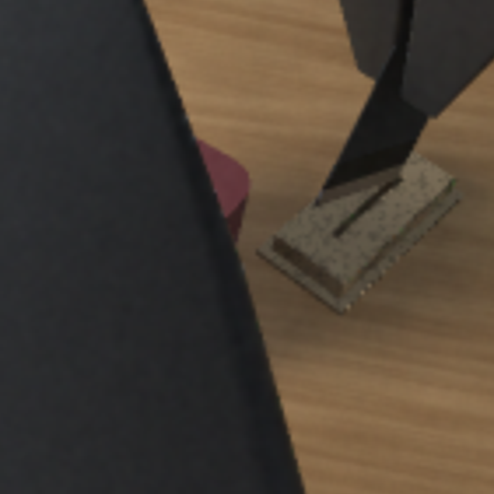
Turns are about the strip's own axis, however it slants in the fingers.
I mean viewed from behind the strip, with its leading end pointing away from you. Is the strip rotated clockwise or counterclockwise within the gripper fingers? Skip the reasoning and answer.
Clockwise
